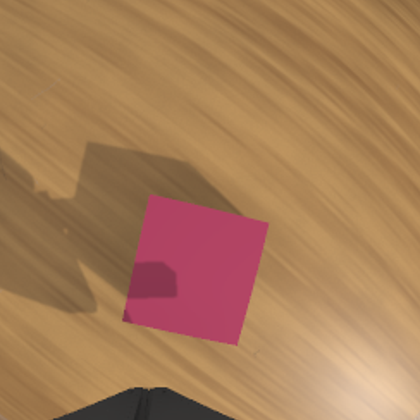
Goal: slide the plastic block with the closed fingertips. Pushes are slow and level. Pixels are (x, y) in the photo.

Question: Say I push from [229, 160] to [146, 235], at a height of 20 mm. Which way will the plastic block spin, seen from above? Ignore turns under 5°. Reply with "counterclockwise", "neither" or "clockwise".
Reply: counterclockwise
